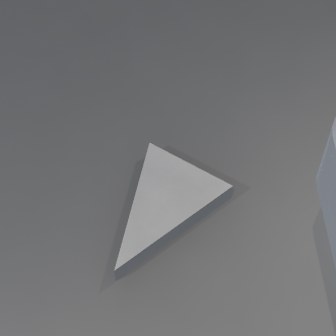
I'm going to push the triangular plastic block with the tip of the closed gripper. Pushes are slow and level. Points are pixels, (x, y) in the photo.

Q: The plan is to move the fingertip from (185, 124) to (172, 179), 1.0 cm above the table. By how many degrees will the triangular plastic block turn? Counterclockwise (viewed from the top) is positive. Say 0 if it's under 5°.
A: 0
